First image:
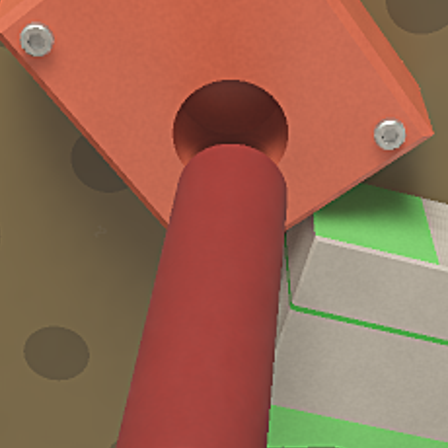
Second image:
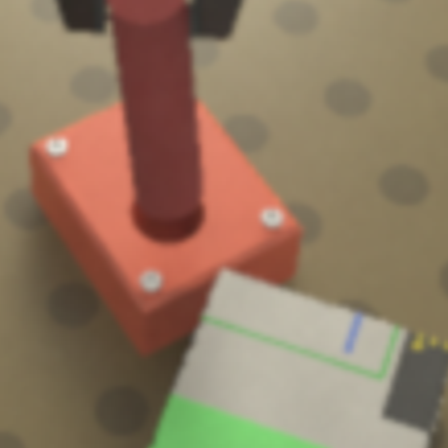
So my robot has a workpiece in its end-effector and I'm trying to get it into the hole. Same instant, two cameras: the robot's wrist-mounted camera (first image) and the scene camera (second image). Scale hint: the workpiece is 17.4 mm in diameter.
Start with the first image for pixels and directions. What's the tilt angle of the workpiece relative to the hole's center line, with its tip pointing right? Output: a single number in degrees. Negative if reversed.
5

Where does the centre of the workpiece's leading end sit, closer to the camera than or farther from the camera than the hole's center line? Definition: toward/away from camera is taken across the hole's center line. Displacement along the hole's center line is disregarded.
Farther

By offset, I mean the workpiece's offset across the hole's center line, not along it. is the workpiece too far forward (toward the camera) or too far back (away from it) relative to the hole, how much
too far back, 3 mm
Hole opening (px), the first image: (230, 134)
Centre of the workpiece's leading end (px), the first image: (232, 194)
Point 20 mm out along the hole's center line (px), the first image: (231, 190)
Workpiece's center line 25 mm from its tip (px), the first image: (219, 278)
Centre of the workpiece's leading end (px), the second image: (168, 189)
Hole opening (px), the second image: (167, 212)
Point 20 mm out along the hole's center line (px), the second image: (169, 166)
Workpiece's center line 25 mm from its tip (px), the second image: (161, 128)
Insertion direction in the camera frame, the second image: [0.03, 0.68, 0.73]
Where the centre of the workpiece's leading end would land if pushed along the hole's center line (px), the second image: (167, 223)
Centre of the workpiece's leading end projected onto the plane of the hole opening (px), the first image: (231, 153)

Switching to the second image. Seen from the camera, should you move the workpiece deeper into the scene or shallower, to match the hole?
Deeper

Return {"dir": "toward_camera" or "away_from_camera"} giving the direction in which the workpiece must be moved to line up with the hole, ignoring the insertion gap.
{"dir": "away_from_camera"}
